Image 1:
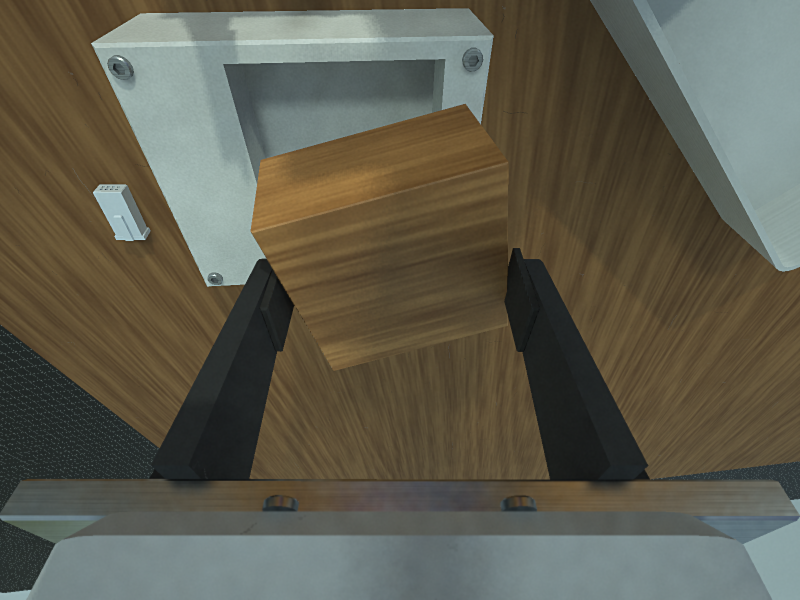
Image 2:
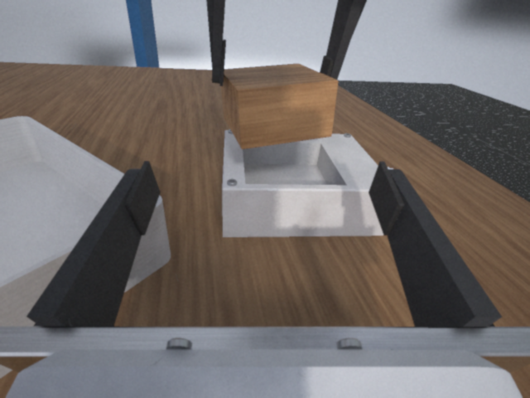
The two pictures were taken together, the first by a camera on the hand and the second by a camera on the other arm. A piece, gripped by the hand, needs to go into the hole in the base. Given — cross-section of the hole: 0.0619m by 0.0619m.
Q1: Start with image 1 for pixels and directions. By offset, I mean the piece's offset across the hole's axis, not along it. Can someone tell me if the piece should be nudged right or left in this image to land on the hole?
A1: It should be nudged left.

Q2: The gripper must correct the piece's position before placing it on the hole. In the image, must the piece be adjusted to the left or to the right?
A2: To the left

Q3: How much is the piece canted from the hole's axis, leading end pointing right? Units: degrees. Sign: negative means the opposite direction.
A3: -5

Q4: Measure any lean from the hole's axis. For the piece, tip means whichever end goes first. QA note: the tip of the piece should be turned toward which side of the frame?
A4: Right

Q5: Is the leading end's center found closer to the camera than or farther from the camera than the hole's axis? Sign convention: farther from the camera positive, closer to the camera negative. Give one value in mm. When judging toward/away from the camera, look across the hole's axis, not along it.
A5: 6.6

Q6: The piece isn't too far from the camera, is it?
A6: Yes, it is.

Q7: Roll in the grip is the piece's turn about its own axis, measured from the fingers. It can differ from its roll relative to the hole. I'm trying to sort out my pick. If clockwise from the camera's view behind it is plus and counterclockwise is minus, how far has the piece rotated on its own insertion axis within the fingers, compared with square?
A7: -11°

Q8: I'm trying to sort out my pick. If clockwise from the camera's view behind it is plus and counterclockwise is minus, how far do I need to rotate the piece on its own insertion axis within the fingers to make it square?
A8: 11°

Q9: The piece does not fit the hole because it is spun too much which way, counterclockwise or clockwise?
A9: counterclockwise
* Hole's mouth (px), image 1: x=346, y=165
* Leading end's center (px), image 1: x=385, y=216
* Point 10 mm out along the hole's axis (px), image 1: x=345, y=180
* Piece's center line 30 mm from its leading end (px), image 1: x=401, y=282
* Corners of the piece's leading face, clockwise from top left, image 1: x=260, y=159, x=465, y=103, x=476, y=258, x=328, y=298
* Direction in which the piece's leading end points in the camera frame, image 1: [-0.17, -0.71, 0.68]
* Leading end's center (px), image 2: x=273, y=126
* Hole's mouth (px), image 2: x=288, y=160
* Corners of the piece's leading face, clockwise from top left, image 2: x=223, y=118, x=296, y=109, x=331, y=136, x=241, y=149
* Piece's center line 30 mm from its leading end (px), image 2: x=273, y=78
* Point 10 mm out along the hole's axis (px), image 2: x=290, y=147
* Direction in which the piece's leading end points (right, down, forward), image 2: [0.02, 0.82, 0.57]
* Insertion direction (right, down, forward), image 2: [-0.07, 0.82, 0.56]
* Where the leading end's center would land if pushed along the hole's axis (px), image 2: x=270, y=155
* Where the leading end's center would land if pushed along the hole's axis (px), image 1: x=382, y=182

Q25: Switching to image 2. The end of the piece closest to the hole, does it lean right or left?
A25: It leans right.

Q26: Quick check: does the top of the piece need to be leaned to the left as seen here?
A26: No.
